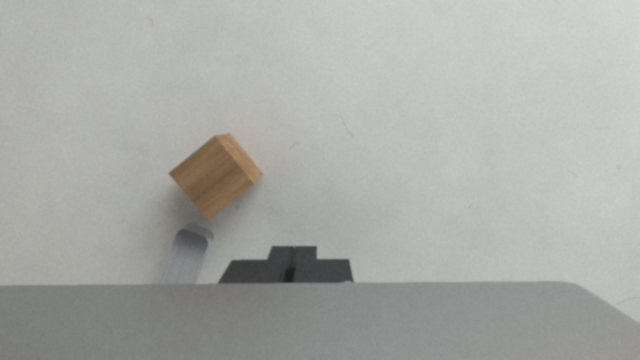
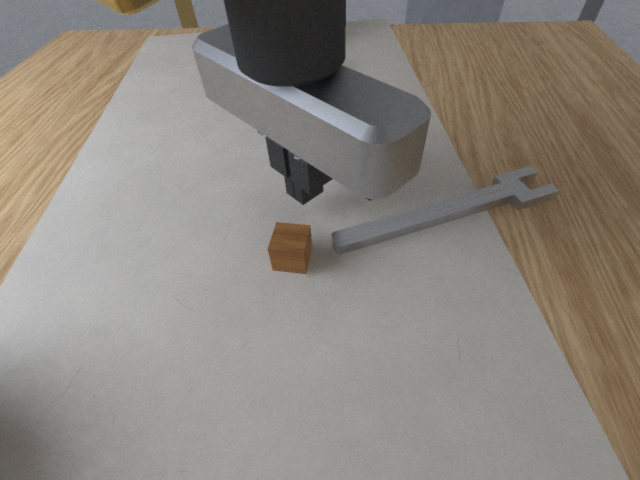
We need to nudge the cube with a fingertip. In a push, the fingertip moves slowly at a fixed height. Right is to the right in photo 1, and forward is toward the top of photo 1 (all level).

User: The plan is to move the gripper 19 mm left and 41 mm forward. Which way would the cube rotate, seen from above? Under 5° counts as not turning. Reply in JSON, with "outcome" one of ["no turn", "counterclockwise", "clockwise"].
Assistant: {"outcome": "counterclockwise"}

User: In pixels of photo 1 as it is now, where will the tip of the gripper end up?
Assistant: [242, 165]

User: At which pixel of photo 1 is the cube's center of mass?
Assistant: [219, 173]

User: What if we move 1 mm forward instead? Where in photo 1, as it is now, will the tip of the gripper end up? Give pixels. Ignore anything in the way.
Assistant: [294, 265]
